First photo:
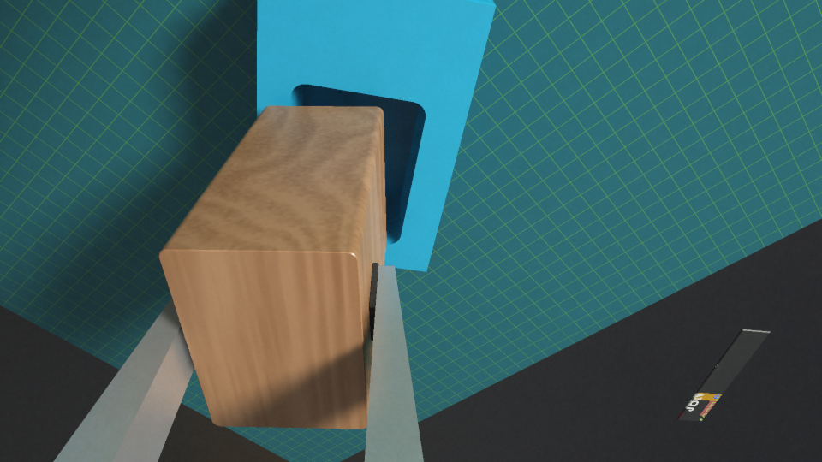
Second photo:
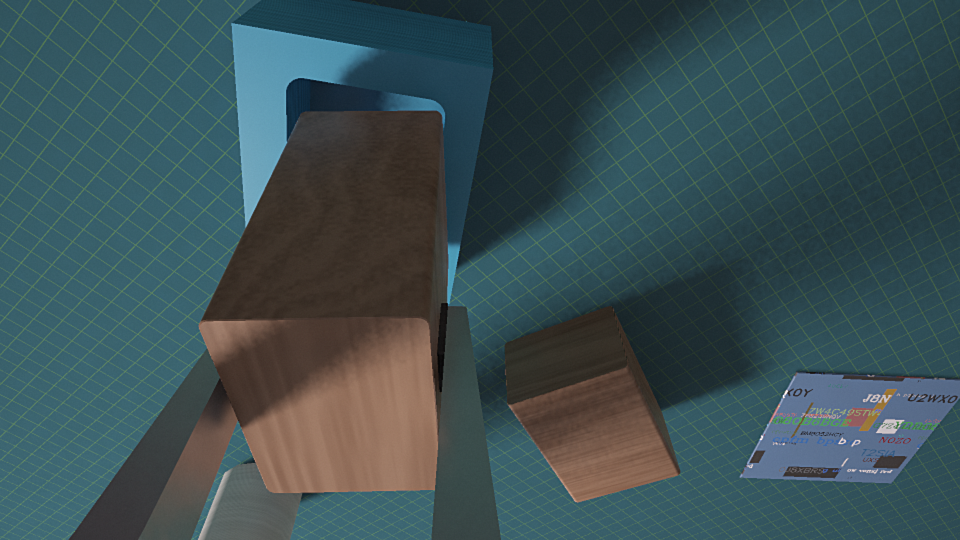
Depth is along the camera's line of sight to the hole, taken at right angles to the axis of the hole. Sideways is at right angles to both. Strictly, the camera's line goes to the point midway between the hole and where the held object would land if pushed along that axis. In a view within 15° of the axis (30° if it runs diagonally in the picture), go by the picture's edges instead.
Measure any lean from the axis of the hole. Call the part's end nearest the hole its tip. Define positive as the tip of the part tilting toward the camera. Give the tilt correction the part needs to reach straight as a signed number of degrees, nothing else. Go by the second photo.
-2
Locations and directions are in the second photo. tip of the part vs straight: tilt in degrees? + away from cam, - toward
-2°
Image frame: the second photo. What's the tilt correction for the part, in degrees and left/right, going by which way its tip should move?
2° right
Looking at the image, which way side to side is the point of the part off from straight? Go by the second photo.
Left
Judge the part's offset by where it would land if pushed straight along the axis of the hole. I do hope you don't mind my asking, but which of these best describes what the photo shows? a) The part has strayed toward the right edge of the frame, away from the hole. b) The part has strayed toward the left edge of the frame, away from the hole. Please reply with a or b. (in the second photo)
a
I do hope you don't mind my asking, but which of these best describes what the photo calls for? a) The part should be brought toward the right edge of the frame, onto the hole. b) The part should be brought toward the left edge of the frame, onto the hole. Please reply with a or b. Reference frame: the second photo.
b
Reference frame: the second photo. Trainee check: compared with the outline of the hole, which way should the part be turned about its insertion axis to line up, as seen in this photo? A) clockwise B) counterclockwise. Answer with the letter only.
A
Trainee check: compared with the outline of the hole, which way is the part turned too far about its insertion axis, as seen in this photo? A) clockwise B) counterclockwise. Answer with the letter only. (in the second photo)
B
